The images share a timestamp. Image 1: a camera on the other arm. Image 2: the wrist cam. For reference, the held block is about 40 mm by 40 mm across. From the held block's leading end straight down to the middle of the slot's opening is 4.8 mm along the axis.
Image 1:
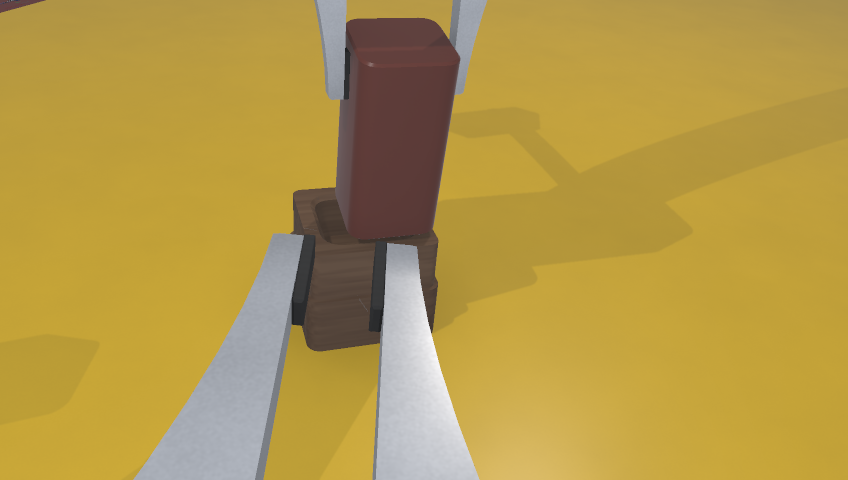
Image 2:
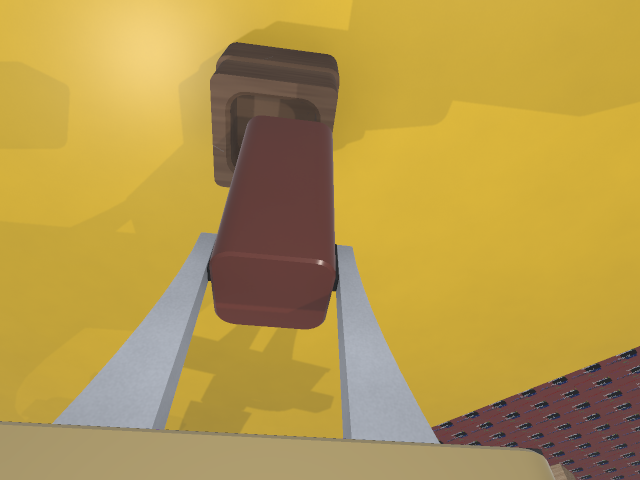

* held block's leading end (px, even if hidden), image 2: (288, 155)
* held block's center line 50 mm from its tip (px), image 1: (393, 116)
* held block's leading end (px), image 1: (383, 210)
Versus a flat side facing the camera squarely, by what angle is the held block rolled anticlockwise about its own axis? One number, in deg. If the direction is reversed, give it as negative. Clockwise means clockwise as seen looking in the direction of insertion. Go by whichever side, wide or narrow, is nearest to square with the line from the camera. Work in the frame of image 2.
2
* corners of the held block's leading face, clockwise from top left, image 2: (248, 114), (332, 124), (322, 189), (249, 182)
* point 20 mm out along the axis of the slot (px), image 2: (268, 160)
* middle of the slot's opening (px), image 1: (363, 216)
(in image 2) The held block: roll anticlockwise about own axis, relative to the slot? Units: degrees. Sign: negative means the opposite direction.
0
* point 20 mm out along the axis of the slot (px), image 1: (364, 178)
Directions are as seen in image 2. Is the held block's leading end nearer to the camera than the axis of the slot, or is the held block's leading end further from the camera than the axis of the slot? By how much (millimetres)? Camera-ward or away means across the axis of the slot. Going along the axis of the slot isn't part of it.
further, 3.3 mm
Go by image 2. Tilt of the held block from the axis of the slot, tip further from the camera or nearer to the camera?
nearer
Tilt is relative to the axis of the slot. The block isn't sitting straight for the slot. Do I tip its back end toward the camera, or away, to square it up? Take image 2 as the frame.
Toward
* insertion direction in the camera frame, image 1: [-0.08, 0.84, 0.54]
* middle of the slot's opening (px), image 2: (272, 141)
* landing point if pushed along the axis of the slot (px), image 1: (383, 219)
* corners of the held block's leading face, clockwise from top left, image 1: (334, 188), (412, 182), (434, 232), (351, 241)
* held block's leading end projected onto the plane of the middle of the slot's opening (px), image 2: (288, 150)
